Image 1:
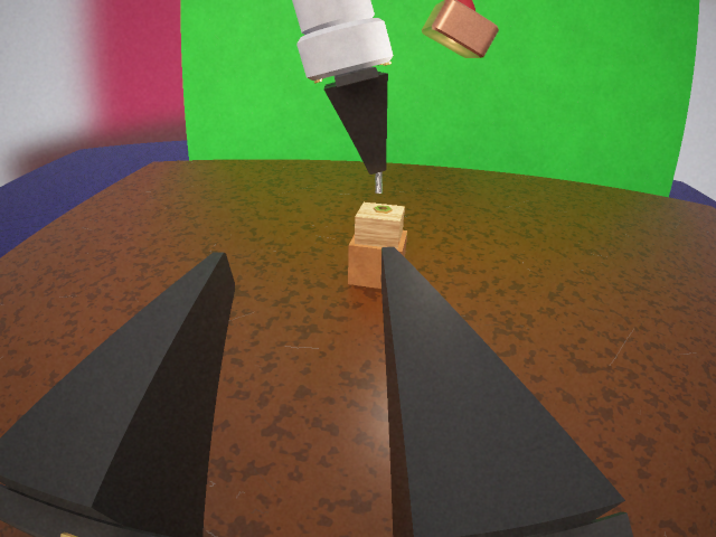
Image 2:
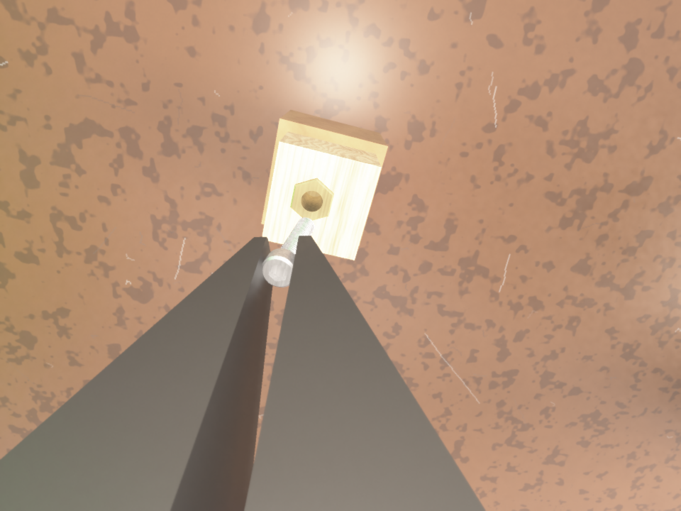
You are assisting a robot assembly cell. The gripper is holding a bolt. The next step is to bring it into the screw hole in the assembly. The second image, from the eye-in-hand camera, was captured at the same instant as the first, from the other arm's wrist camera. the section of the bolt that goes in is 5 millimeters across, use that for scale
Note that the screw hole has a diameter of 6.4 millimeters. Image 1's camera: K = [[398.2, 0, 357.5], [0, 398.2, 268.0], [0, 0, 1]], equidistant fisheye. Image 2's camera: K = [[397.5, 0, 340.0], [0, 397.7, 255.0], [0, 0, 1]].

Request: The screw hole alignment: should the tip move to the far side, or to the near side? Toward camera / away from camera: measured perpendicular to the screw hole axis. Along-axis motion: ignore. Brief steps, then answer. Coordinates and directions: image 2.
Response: Image 2: tip at (306, 225), screw hole at (311, 201)
Image 1: tip at (378, 192), screw hole at (382, 208)
Let g be the gap along the axis, d the offset away from image 2's camera, and s the offset to the right in image 2
s ≈ -0.1 mm
In image 2 it looks 6.7 mm out along the axis: 0.3 g + 0.95 d = 6.7
In image 1 it looks 10.7 mm out along the axis: 0.94 g + 0.04 d - 0.35 s = 10.7
Solving: g = 11.2 mm, d = 3.5 mm
=> near side

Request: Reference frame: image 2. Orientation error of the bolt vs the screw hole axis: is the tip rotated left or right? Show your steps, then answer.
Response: Tip at (306, 225)
20 mm back along its center line: (286, 259)
If it were straight, that would be at (299, 256)
The difference has a component of 12.5 px left
At about 4.43 px/mm, that's 12.5 / 4.43 = 2.8 mm
Its back end leans asin(2.8 / 20) = 8° that way, so its tip points right
=> right

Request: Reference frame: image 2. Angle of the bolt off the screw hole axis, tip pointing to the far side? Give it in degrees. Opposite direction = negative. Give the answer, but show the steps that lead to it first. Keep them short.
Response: Tip at (306, 225)
20 mm back along its center line: (286, 259)
If it were straight, that would be at (299, 256)
The difference has a component of 5.9 px to the far side
At about 3.96 px/mm, that's 5.9 / 3.96 = 1.5 mm
Its back end leans asin(1.5 / 20) = 4° that way, so its tip points to the near side
=> -4
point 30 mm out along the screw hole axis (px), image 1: (385, 167)
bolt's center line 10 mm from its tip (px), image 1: (378, 178)
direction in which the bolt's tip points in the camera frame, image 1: [0.02, 0.94, 0.35]
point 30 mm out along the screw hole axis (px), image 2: (303, 240)
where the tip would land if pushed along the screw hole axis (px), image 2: (309, 212)
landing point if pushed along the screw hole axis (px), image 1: (378, 207)

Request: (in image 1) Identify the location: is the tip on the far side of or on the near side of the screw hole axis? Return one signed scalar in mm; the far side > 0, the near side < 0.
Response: 0.6
